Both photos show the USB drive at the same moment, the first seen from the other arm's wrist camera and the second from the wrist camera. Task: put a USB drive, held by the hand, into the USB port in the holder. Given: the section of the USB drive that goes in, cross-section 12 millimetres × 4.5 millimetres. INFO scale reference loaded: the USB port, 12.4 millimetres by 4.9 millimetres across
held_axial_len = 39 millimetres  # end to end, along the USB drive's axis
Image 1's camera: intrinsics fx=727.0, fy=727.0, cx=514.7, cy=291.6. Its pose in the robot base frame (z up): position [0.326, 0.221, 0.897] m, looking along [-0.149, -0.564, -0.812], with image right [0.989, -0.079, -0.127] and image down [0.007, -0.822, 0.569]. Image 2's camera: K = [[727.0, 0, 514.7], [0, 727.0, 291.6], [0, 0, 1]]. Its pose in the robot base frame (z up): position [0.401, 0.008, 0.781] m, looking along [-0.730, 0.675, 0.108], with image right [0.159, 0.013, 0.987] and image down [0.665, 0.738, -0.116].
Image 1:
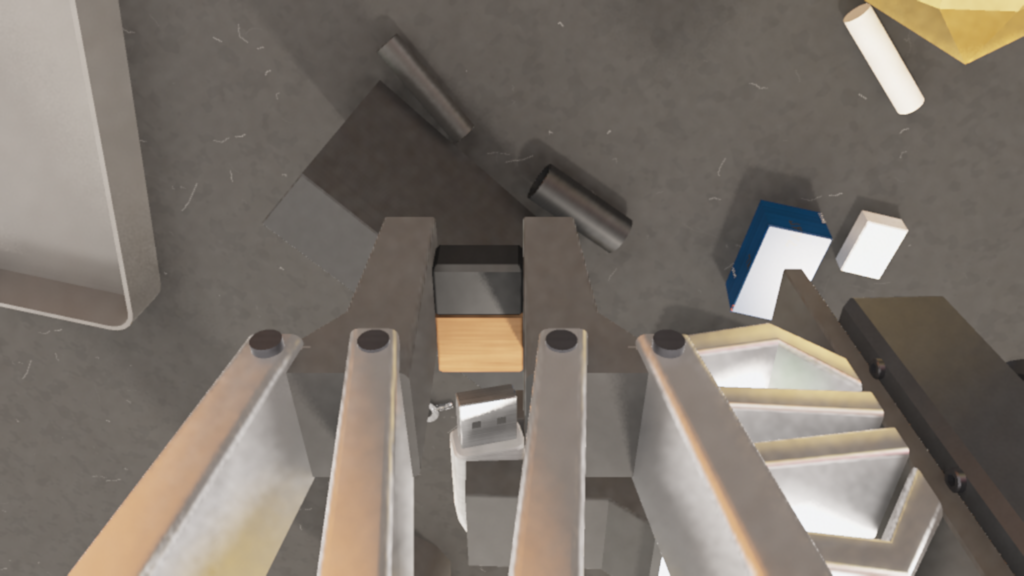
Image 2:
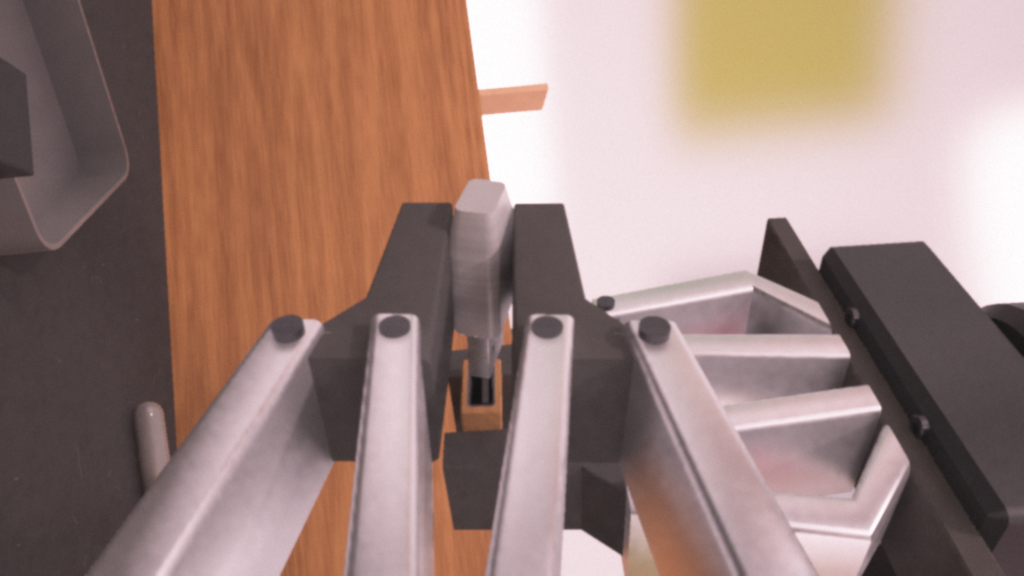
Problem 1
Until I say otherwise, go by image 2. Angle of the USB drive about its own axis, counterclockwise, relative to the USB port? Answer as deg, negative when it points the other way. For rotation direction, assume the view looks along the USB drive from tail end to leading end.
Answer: -14
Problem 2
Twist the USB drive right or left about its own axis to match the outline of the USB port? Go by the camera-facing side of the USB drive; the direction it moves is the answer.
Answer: right
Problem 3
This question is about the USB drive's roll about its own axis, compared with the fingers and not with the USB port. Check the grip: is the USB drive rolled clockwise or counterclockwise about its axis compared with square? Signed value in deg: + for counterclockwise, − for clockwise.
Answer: -12
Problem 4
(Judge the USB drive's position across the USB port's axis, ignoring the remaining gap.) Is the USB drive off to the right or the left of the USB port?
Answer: It's off to the right.
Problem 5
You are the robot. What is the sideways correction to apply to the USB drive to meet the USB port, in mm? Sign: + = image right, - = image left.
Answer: -1.3 mm
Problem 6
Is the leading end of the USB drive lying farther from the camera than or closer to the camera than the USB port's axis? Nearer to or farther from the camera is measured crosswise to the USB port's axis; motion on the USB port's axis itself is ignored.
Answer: closer
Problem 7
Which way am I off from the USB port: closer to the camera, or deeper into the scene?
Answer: Closer to the camera.
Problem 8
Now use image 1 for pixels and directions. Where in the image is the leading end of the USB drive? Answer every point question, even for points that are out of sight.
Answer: (486, 394)
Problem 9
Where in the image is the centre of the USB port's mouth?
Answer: (481, 358)
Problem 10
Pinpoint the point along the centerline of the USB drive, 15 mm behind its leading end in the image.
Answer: (487, 447)
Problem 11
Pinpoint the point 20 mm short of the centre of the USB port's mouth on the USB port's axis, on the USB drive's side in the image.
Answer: (484, 431)
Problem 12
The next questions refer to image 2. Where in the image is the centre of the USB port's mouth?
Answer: (481, 383)
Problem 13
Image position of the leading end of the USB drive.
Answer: (486, 358)
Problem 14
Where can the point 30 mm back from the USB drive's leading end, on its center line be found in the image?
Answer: (482, 238)
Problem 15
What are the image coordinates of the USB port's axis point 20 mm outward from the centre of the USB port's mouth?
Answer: (478, 312)
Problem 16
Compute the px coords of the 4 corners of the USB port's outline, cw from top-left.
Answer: (470, 364), (492, 363), (492, 404), (469, 405)
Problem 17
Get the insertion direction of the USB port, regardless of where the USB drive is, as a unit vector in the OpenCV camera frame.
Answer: [0.00, 0.79, 0.61]
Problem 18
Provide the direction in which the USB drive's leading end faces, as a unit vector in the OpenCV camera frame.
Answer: [0.00, 0.79, 0.61]
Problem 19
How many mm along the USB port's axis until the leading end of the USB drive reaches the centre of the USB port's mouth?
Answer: 8.3 mm
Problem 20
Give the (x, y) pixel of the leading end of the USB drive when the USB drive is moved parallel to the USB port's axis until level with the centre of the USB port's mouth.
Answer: (487, 386)
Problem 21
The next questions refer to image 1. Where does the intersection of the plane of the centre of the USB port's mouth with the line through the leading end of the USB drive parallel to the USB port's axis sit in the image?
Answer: (485, 362)
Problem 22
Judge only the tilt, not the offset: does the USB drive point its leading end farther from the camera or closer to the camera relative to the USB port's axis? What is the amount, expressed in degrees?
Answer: 0°
